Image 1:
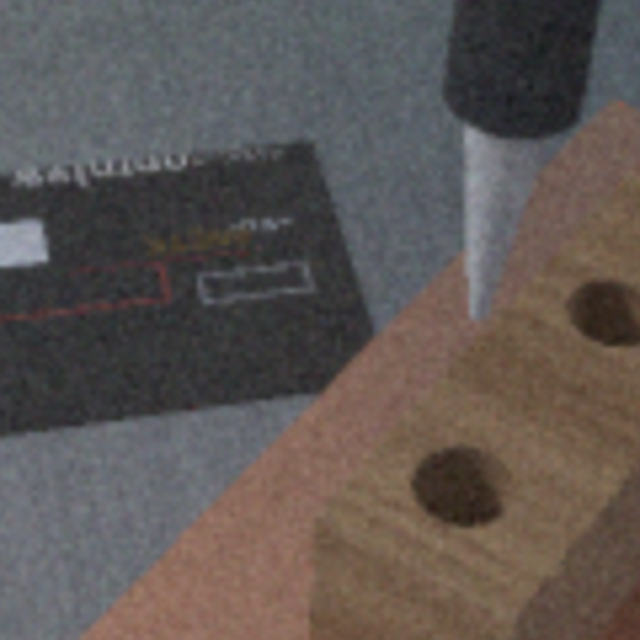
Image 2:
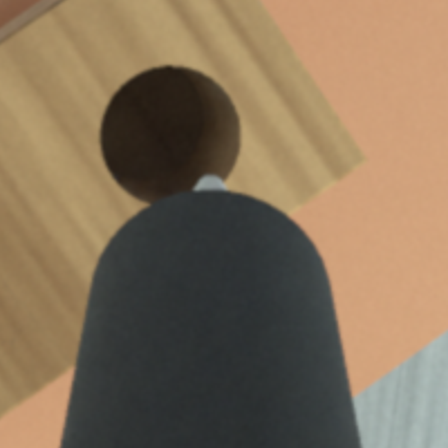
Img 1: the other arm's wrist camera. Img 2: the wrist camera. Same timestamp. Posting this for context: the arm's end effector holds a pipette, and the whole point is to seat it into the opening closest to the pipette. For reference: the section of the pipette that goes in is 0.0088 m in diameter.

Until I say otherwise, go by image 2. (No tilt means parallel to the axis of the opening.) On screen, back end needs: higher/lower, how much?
Higher, 10°
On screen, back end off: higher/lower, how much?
Lower, 10°
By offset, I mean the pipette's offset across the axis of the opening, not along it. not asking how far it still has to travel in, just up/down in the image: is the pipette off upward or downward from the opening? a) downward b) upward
a
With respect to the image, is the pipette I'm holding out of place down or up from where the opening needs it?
down
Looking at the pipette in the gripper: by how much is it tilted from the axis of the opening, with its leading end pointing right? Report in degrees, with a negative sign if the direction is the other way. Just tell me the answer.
7
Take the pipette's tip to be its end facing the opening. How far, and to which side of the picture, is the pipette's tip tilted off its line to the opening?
7° to the right
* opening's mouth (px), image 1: (464, 486)
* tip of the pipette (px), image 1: (477, 316)
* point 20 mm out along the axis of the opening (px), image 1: (480, 357)
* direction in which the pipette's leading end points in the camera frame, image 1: [-0.16, 0.84, 0.52]
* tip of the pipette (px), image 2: (210, 188)
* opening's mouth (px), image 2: (170, 136)
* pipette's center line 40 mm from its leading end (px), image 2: (210, 416)
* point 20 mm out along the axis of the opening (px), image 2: (202, 157)
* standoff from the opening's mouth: 24.3 mm
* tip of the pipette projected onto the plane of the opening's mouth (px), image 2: (170, 158)
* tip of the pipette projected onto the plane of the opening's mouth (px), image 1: (458, 474)
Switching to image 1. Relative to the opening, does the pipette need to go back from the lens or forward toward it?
Forward toward the lens, 1.5 mm.
